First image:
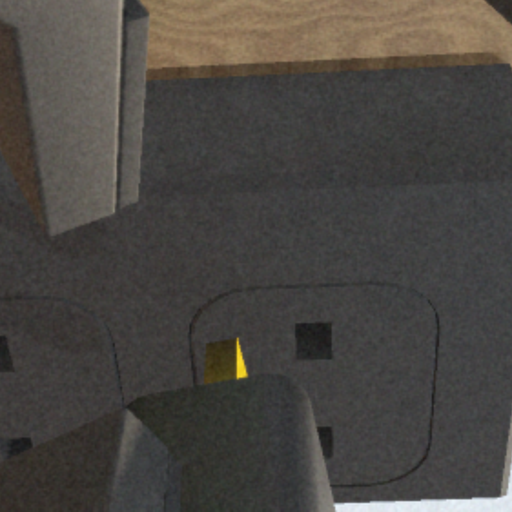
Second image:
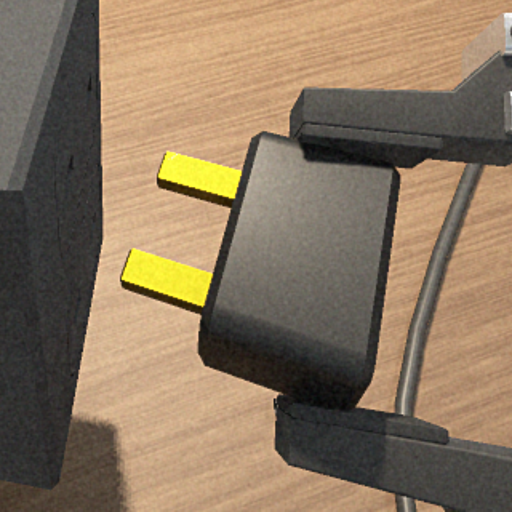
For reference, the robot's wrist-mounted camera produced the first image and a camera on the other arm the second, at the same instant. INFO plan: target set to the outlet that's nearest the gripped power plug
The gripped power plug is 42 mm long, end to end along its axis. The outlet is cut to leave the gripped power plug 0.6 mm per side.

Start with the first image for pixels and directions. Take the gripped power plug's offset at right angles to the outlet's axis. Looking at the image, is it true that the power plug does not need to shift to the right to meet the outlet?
No
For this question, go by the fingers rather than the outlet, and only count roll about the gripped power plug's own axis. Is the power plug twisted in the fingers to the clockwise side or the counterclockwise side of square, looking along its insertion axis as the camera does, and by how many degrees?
the clockwise side, 21 degrees
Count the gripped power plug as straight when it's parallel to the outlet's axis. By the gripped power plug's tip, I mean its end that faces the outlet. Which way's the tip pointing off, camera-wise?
Away from the camera.
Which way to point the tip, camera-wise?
Toward the camera.
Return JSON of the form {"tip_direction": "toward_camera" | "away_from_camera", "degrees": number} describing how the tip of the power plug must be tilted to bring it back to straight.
{"tip_direction": "toward_camera", "degrees": 12}
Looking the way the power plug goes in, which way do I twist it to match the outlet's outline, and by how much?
Clockwise, 9°
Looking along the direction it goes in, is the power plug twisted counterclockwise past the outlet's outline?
Yes.
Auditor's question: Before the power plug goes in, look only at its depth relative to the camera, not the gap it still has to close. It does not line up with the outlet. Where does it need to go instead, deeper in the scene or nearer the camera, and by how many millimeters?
Deeper in the scene, 10.5 mm
